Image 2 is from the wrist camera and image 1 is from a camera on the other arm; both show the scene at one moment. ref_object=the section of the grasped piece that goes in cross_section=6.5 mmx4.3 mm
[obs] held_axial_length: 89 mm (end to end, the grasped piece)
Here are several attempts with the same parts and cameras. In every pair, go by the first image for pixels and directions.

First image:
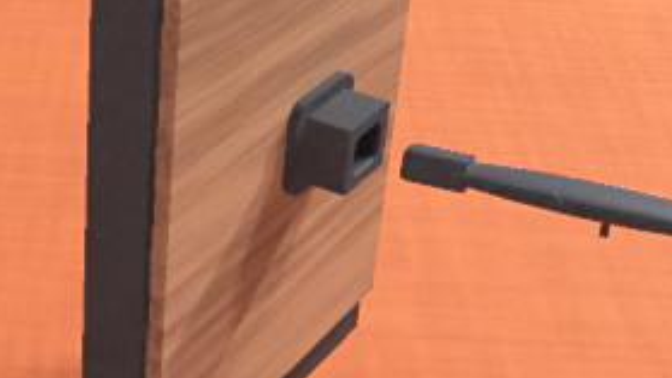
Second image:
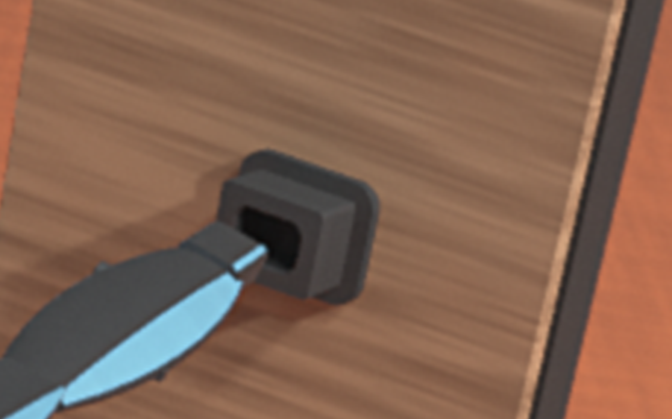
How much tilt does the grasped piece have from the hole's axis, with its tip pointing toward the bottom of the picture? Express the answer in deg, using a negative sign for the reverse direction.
6

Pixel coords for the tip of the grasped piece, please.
[405, 160]

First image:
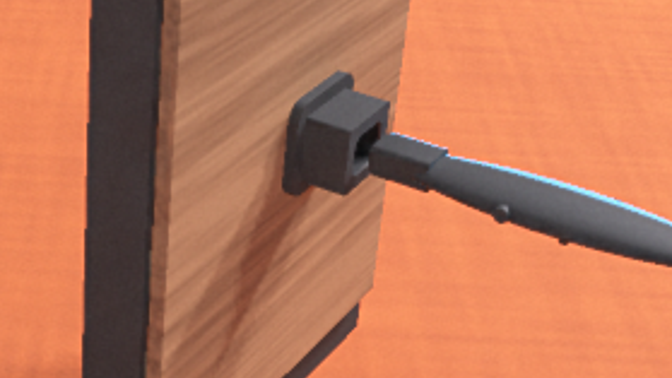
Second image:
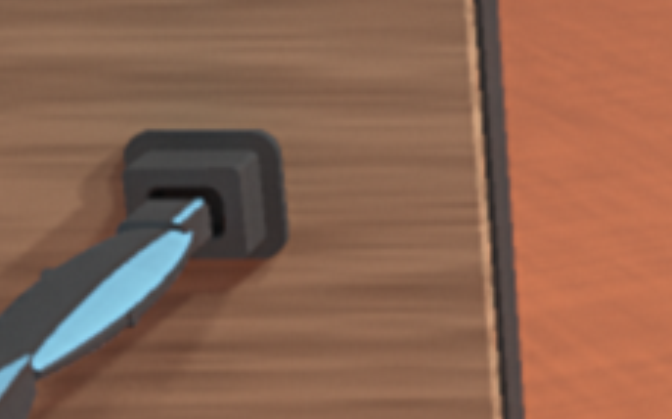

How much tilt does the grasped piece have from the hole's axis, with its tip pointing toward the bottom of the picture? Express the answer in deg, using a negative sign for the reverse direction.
0

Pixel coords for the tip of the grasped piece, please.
[378, 152]

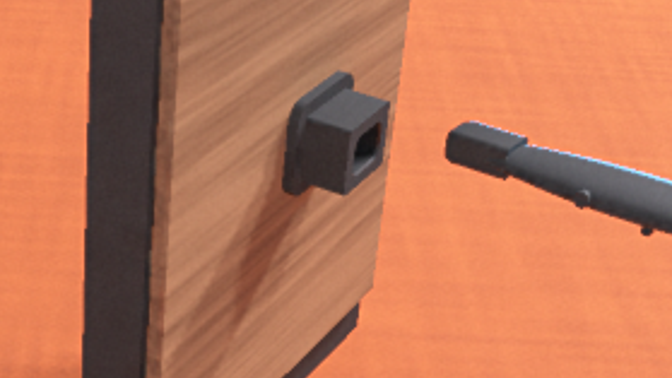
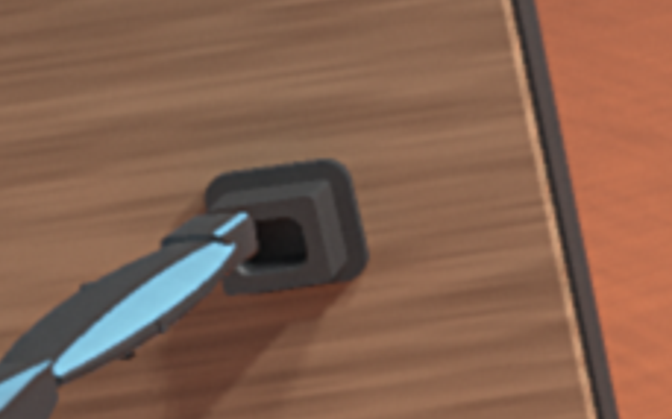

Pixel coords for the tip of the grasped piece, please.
[454, 139]

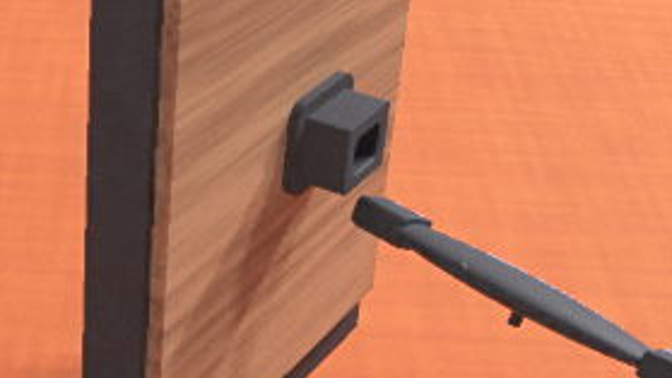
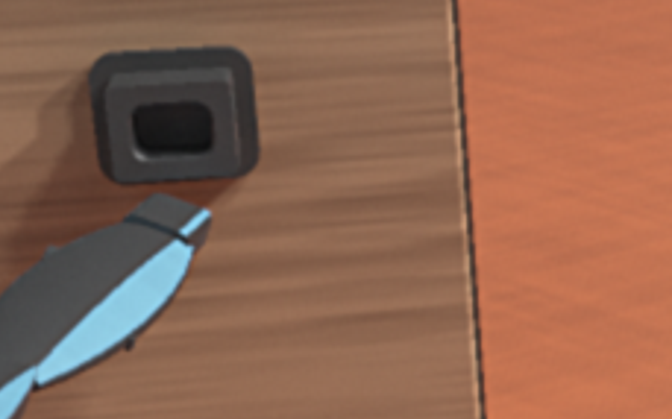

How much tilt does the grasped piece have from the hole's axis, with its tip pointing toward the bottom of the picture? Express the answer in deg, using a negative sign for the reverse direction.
-8

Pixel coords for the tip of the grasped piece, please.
[366, 208]

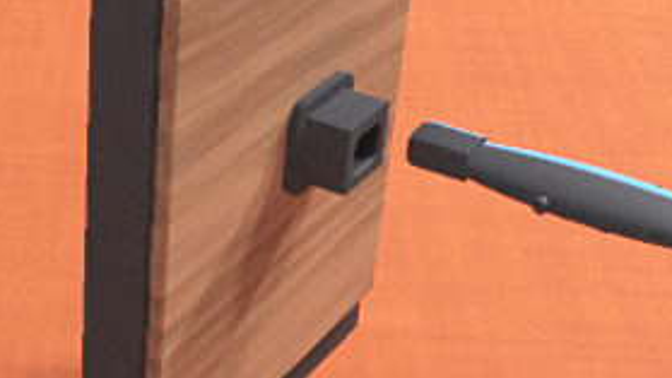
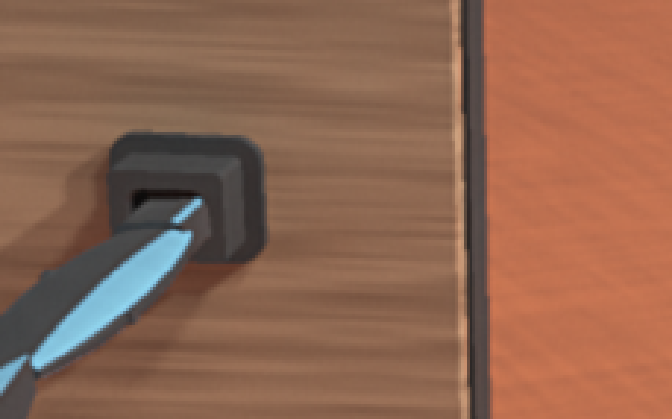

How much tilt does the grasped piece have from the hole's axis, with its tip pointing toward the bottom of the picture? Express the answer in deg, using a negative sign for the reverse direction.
0

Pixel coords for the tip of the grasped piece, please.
[415, 141]

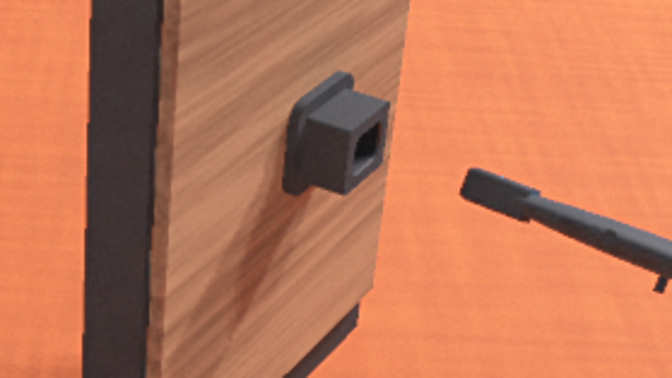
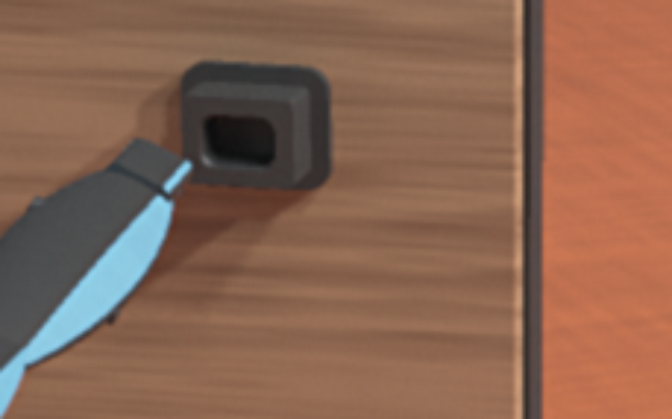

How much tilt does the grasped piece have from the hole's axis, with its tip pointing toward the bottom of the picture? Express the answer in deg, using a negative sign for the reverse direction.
-3

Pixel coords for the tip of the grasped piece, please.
[468, 182]
